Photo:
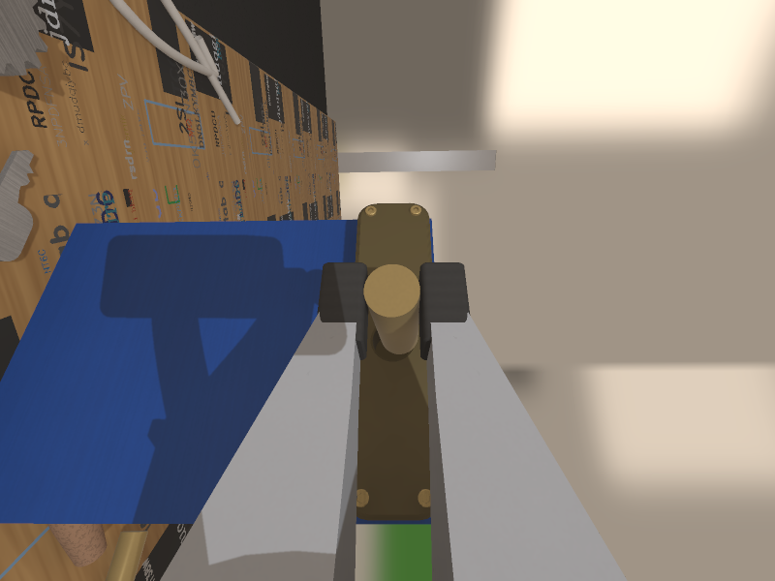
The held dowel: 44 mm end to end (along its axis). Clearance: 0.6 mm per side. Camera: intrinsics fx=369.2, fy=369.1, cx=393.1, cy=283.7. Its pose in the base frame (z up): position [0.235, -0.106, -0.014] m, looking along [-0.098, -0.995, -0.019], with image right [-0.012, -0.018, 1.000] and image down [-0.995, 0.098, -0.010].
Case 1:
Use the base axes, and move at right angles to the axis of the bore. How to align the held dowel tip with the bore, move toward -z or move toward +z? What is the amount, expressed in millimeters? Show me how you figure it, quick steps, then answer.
Move to the right ≈ -2.3 mm, along [0.03, -0.02, 1.00]
Move away from the viewer ≈ -0.6 mm, along [0.84, -0.54, -0.04]
z: -2.3 × 1.0 + -0.6 × -0.04 = -2.3 mm
=> 2.3 mm -z

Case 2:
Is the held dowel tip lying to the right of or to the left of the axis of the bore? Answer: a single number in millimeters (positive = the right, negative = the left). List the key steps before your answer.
Tip at (399, 335), bore at (392, 339)
Gap along the axis ≈ 2.2 mm
Pushed straight in, it lands at (399, 337)
Its miss has a component of 6.7 px to the right
Scale that way ≈ 2.98 px/mm
Offset = 6.7 / 2.98 = 2.2 mm
=> 2.2

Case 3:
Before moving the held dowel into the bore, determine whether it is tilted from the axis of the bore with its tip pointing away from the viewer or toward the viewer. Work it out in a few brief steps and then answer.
If it were straight, the held dowel would be seen about 19° from end-on
It's seen about 13° from end-on
Its tail end leans 19 - 13 = 6° toward the viewer, so its tip points away from the viewer
=> Away

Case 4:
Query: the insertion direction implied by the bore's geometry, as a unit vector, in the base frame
[-0.54, -0.84, 0.00]

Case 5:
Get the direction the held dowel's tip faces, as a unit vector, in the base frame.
[-0.45, -0.89, 0.03]

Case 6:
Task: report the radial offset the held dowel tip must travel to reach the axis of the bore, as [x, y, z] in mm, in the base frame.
[-0.6, 0.4, -2.2]

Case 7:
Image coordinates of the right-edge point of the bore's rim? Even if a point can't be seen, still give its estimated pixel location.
(413, 338)

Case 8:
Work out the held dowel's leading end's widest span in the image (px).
37

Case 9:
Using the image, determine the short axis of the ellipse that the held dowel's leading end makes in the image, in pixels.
36

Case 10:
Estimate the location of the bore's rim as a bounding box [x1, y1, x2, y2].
[372, 320, 413, 359]

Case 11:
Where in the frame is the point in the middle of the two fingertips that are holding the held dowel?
(393, 276)

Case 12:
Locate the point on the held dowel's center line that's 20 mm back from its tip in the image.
(396, 319)

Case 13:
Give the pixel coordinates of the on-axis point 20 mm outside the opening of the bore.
(391, 317)

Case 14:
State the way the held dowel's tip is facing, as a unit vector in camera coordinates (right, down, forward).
[0.05, 0.36, 0.93]

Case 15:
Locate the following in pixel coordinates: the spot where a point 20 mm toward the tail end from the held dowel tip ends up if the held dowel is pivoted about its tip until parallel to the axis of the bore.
(398, 312)

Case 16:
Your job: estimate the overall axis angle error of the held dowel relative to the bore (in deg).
6
